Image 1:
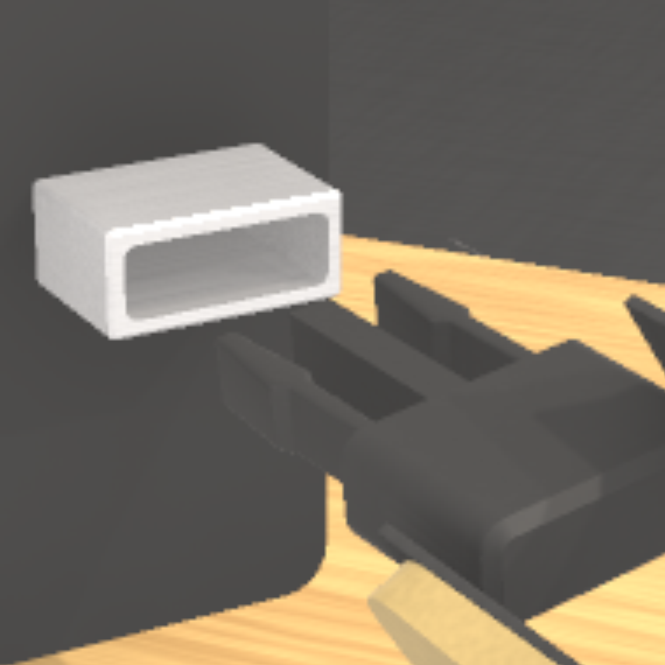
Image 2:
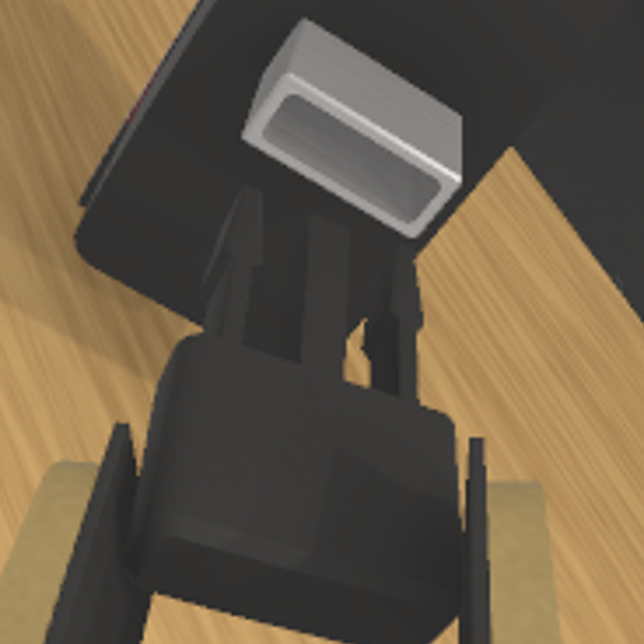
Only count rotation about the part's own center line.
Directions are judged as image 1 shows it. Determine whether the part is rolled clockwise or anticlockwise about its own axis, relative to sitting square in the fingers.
clockwise
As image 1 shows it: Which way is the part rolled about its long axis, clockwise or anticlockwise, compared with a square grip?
clockwise
